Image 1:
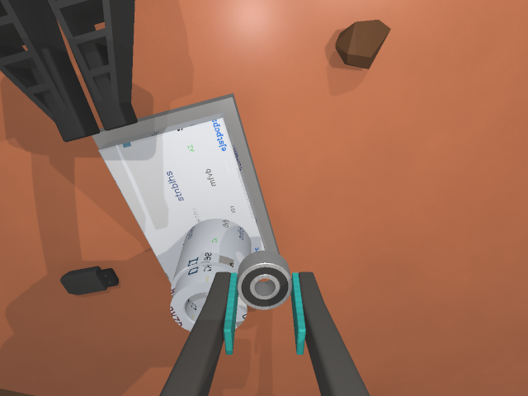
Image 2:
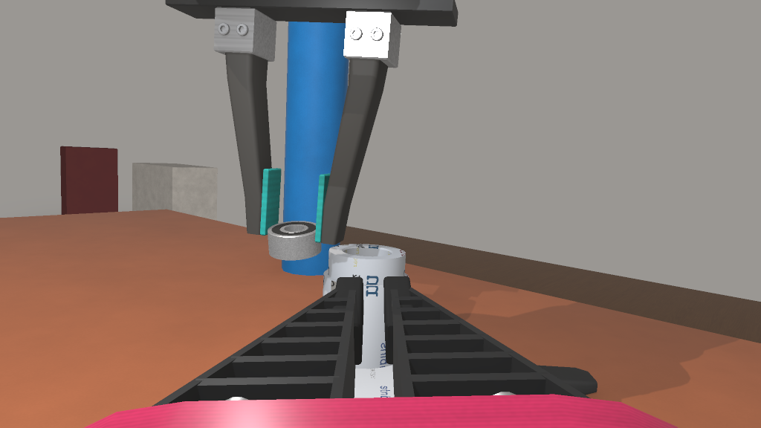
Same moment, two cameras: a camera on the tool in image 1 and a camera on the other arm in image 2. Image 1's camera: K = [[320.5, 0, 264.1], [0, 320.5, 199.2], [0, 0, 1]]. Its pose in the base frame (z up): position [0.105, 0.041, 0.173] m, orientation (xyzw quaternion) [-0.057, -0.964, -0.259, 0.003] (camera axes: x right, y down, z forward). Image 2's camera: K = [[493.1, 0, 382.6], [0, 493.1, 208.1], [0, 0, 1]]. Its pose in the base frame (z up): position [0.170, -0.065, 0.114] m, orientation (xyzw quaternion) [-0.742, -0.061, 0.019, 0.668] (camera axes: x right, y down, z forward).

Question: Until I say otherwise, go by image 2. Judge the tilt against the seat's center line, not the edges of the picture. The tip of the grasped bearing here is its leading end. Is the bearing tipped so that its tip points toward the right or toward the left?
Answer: Its tip points toward the right.

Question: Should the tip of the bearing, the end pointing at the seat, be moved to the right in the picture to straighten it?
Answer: No

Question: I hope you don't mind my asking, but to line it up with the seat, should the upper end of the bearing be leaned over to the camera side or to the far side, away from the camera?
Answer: Far side

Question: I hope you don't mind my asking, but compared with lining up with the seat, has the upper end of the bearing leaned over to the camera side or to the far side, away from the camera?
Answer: Camera side

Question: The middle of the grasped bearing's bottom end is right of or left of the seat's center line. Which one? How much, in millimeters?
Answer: Left, 31.6 mm

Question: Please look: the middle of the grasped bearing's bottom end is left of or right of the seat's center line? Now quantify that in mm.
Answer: Left, 31.6 mm

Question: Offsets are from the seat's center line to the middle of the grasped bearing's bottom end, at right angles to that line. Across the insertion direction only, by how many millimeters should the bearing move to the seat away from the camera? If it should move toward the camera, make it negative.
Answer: +14.9 mm

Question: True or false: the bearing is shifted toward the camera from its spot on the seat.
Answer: True
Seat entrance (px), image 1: (208, 310)
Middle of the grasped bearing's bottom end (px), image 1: (263, 273)
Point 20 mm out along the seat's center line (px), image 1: (203, 349)
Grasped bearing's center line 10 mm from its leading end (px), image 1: (265, 287)
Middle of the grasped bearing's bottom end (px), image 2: (295, 250)
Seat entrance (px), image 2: (367, 251)
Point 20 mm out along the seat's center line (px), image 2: (369, 207)
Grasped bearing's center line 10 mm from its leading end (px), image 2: (294, 228)
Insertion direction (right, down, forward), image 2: [-0.05, 0.99, 0.11]
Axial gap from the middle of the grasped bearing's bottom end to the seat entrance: 2.0 mm
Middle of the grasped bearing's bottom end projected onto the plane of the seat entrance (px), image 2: (295, 255)
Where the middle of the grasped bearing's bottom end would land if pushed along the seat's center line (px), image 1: (263, 269)

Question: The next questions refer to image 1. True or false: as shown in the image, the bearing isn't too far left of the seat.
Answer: True

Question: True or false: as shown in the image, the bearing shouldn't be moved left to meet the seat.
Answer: False

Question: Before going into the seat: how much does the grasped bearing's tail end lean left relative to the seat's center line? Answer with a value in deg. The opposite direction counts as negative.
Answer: 0

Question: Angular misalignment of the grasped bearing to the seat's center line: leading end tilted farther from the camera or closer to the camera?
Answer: Farther

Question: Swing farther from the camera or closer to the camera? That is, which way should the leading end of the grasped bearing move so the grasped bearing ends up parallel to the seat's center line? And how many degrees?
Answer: Closer, 10°
